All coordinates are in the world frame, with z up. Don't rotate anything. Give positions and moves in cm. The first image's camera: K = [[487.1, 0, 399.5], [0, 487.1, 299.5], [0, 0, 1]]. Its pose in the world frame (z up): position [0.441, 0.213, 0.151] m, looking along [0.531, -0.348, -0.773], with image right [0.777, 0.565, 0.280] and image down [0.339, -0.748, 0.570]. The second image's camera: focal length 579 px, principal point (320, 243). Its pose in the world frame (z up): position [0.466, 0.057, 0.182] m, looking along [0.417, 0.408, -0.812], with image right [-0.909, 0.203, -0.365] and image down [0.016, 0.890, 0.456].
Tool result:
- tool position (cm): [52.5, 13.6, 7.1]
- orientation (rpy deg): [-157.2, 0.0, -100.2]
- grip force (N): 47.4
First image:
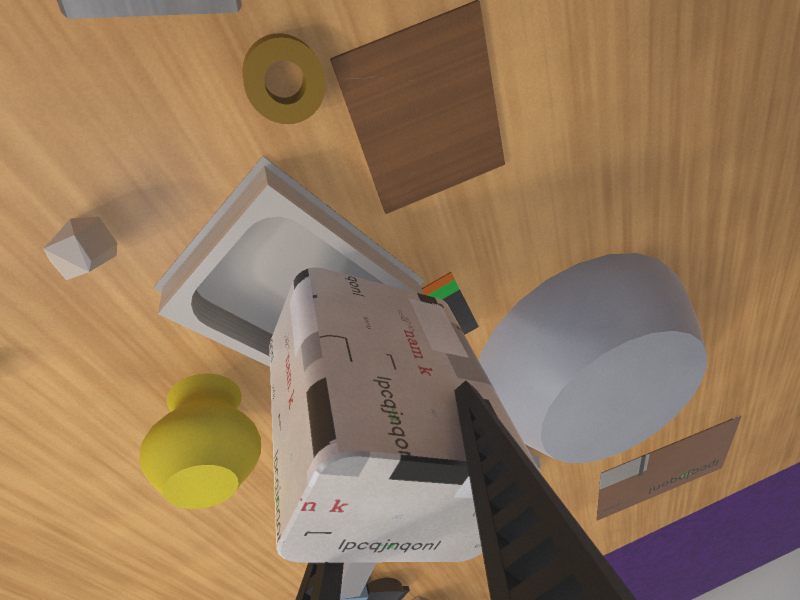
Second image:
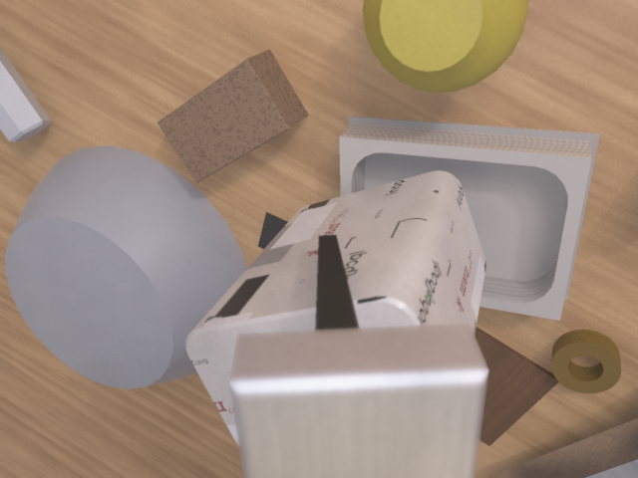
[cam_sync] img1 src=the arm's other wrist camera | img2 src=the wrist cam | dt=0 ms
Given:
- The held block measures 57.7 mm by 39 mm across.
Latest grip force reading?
47.4 N

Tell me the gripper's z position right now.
7.1

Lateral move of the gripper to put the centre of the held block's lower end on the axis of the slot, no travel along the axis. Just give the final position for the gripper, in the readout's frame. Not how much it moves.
[50.5, 13.3, 7.1]
